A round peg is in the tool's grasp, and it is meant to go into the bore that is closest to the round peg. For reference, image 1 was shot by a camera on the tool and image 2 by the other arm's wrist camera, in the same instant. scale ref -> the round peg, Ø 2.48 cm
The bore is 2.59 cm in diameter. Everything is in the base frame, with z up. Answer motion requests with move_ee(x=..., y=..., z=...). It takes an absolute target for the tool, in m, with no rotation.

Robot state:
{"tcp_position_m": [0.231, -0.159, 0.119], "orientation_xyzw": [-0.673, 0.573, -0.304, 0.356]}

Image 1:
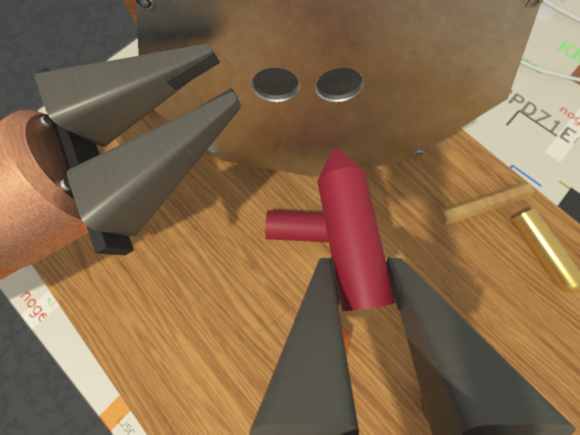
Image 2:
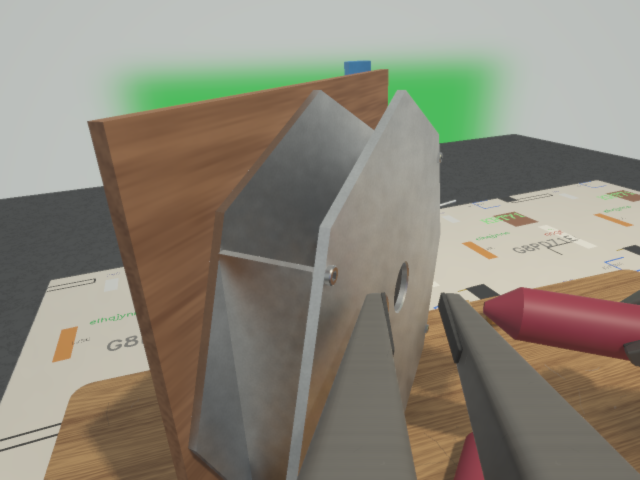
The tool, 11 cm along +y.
move_ee(x=0.231, y=-0.049, z=0.119)
